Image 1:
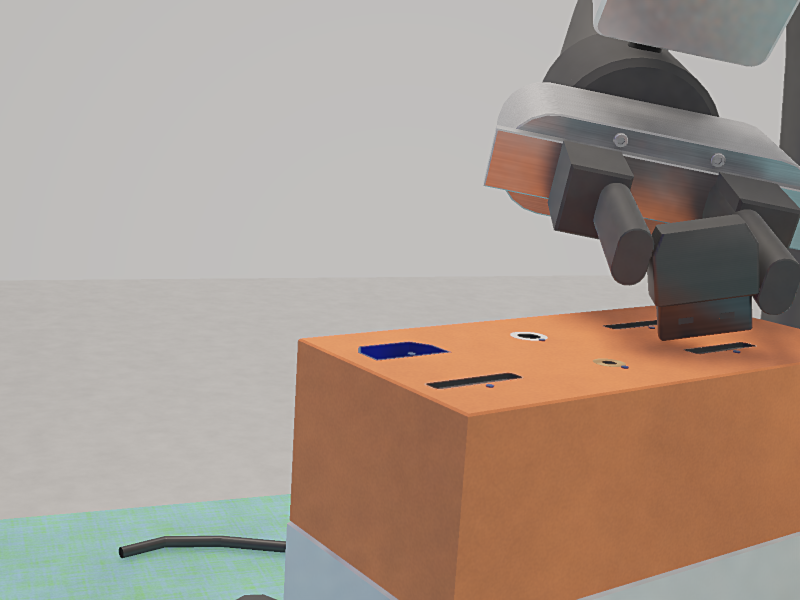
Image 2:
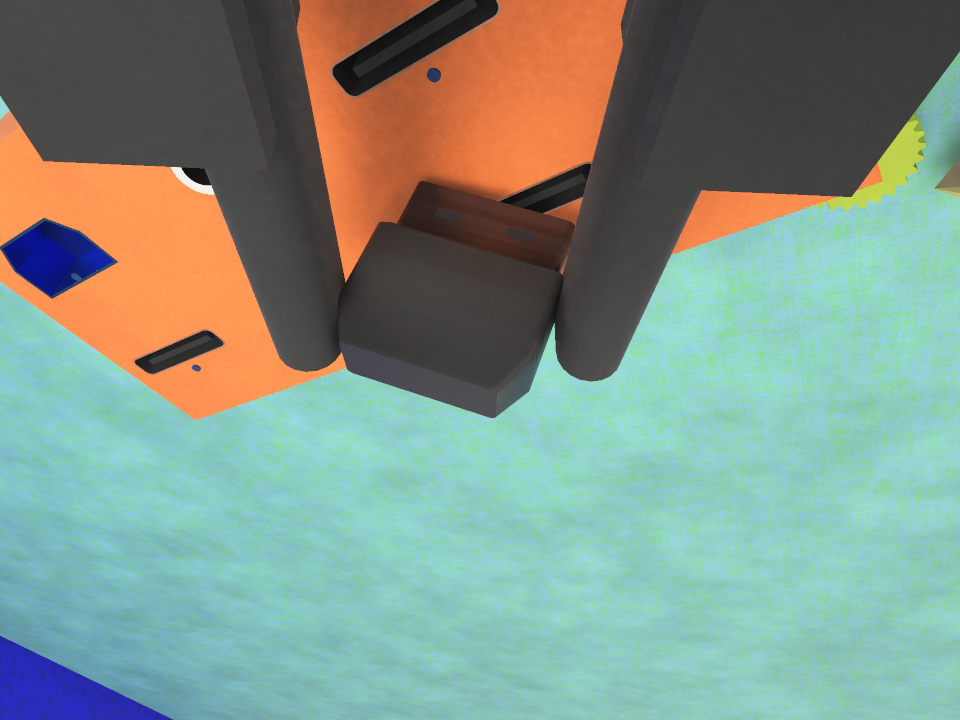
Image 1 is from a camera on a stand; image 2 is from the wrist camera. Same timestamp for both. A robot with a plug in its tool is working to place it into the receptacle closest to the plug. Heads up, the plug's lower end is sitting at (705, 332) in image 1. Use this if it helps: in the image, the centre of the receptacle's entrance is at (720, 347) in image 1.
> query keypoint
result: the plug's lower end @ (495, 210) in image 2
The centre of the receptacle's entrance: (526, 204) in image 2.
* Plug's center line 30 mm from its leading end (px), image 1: (700, 233)
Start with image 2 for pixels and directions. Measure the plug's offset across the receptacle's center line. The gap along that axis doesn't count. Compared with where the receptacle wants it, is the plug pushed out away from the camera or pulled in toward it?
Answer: Pulled in
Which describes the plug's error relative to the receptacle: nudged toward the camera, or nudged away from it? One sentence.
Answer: It's nudged toward the camera.
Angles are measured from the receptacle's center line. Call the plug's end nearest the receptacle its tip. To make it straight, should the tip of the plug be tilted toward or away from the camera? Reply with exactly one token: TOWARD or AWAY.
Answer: AWAY
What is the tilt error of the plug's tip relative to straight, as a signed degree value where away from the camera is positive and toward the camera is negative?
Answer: -10.8°
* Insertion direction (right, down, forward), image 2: [0.14, -0.76, 0.63]
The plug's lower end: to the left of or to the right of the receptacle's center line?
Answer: Left
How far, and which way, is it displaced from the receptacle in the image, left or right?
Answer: 4.7 mm left
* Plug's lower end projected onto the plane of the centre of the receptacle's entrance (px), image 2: (498, 194)
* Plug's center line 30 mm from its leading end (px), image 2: (425, 364)
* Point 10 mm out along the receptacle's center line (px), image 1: (725, 313)
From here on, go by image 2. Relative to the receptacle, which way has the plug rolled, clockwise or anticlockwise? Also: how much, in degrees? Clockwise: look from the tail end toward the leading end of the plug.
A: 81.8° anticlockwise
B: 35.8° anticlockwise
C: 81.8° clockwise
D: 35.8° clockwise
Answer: D
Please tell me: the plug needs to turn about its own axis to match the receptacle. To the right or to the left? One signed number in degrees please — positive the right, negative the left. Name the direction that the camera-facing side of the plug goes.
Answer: -35.8
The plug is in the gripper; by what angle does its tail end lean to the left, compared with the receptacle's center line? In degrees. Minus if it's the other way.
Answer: +11.0
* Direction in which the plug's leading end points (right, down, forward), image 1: [0.14, 0.92, 0.36]
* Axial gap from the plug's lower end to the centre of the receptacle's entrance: 0.39 cm
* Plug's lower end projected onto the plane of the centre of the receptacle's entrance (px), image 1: (703, 345)
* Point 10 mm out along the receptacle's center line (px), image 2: (520, 245)
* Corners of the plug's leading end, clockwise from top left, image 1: (657, 334), (748, 323), (753, 330), (660, 341)
